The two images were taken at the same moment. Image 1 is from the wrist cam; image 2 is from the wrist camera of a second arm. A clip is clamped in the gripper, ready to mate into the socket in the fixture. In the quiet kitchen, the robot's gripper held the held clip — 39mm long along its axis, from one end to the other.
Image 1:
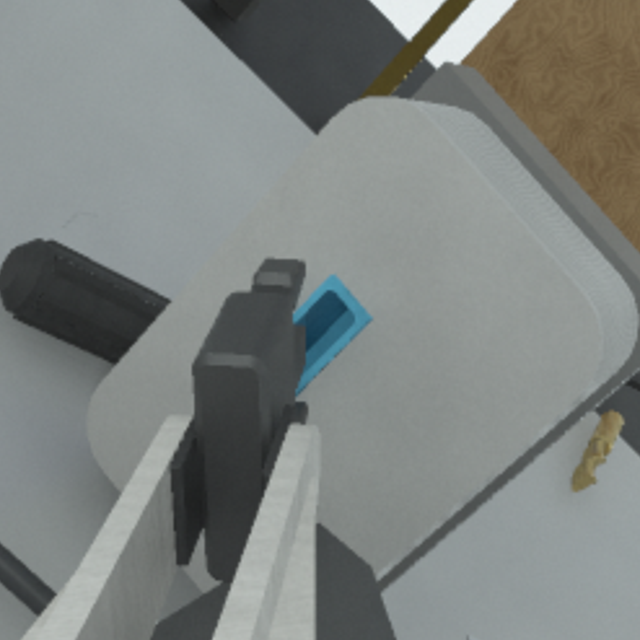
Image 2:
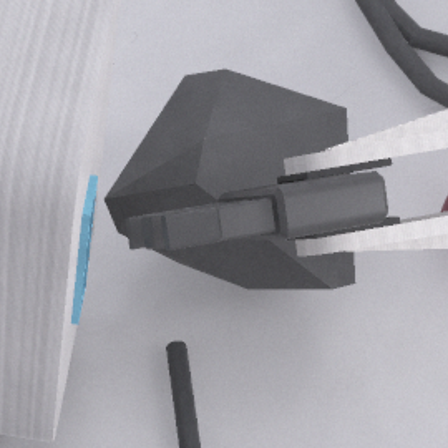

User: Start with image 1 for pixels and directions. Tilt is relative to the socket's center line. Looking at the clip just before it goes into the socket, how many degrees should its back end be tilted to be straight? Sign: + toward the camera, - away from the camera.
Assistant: -11°
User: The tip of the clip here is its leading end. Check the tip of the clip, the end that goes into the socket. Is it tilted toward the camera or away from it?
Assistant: Away from it
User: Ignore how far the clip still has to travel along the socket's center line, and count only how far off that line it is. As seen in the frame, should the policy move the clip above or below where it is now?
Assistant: Below
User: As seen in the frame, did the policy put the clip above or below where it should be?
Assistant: Above
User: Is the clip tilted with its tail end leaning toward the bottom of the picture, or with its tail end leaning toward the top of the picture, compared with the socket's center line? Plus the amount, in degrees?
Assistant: Down, 22°
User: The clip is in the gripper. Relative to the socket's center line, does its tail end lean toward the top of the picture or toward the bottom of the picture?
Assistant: Down
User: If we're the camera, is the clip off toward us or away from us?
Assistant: toward us
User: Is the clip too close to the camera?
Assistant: Yes.
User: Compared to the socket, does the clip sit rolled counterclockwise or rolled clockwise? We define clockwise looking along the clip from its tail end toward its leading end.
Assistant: Counterclockwise
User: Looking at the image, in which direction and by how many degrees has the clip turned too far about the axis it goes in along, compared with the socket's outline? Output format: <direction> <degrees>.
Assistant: counterclockwise 40
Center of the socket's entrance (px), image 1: (284, 365)
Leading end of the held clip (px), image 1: (286, 341)
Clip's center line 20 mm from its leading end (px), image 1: (262, 405)
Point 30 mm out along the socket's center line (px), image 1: (181, 395)
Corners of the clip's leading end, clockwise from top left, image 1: (263, 257), (305, 260), (307, 418), (269, 415)
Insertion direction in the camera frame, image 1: [0.37, -0.21, 0.91]
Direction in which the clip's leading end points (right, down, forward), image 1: [0.08, -0.51, 0.86]
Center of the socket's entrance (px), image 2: (87, 253)
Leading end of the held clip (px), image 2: (146, 233)
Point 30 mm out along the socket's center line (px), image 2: (251, 279)
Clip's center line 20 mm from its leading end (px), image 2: (252, 215)
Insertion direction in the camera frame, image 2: [-0.98, -0.16, 0.08]
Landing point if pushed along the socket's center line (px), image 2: (91, 224)
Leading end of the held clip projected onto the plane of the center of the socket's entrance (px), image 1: (316, 333)
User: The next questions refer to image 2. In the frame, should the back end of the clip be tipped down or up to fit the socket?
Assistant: down
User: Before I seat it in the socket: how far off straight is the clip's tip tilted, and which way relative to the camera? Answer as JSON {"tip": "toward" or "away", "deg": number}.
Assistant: {"tip": "toward", "deg": 17}
